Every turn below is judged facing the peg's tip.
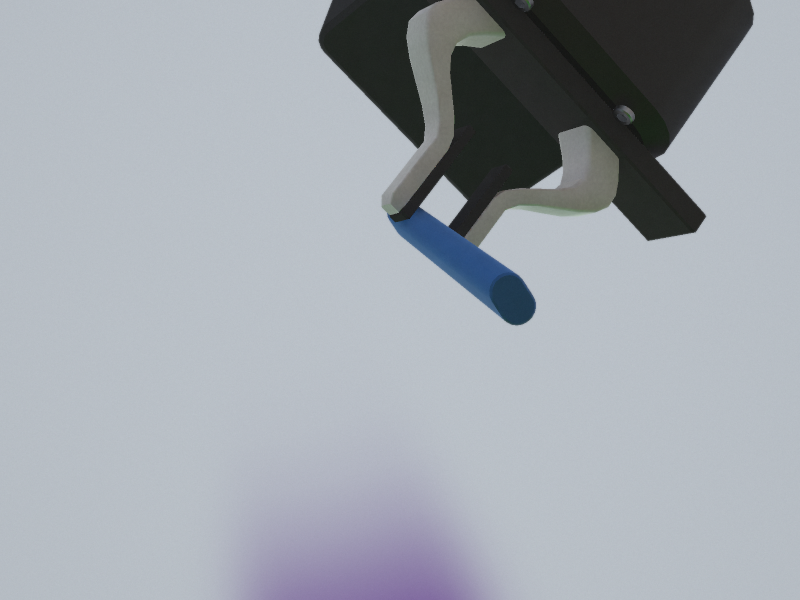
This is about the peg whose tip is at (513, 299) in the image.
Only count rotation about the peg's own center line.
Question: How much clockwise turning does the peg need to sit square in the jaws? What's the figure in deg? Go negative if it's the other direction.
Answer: -10.8

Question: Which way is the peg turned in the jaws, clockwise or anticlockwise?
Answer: clockwise
